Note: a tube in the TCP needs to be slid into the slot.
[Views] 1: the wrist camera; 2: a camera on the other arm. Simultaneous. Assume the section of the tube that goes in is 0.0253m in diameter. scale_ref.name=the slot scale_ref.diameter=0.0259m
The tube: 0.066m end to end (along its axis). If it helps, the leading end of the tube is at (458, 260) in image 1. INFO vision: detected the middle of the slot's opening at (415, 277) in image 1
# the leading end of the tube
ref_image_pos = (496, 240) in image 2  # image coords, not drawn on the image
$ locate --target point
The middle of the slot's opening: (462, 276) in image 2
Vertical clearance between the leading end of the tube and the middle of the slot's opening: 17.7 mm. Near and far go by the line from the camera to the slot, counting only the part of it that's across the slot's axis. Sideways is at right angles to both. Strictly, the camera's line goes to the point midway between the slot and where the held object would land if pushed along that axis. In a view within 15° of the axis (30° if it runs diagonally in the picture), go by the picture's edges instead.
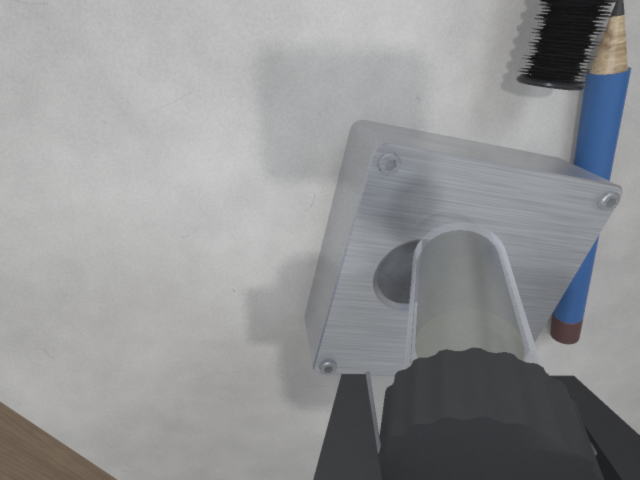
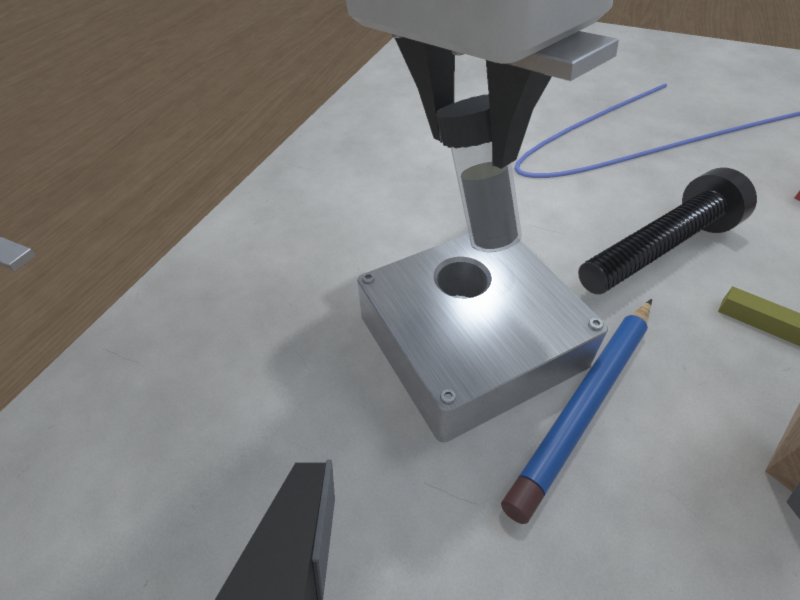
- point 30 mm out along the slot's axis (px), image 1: (452, 337)
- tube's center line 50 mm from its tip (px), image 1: (473, 402)
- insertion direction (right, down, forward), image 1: [-0.14, -0.48, 0.86]
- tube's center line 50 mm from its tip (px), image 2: (478, 141)
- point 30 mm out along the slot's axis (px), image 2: (467, 232)
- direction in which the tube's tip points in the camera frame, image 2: [0.25, 0.82, 0.51]
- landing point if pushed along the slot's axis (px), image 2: (491, 265)
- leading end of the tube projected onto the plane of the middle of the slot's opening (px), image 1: (434, 232)
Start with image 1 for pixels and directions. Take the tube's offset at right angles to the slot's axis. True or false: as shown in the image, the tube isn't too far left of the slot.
True
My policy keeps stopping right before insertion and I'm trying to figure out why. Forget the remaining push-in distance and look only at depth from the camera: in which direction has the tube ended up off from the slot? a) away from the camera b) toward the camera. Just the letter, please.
b
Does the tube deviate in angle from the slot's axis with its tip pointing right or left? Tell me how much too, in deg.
right, 18°
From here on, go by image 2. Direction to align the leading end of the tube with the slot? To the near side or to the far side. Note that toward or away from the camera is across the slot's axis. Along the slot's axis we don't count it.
near side
